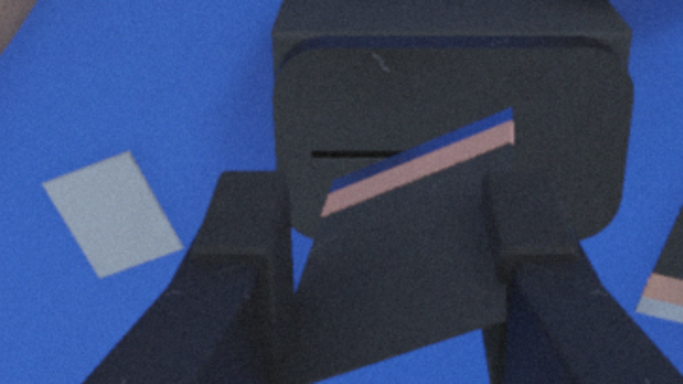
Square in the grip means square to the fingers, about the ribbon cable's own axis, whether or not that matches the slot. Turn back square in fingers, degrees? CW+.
+28°
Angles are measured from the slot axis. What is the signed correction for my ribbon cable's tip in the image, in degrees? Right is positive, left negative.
-8°
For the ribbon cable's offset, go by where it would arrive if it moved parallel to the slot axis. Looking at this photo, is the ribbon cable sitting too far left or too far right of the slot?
It's sitting too far right.
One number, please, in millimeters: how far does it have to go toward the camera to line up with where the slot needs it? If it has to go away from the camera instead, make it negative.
-10.6 mm
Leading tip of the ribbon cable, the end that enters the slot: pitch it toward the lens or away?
Away
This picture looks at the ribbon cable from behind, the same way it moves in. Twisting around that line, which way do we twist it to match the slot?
Clockwise.
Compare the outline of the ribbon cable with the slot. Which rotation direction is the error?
Counterclockwise
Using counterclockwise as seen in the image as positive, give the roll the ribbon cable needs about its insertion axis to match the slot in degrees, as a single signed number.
-28
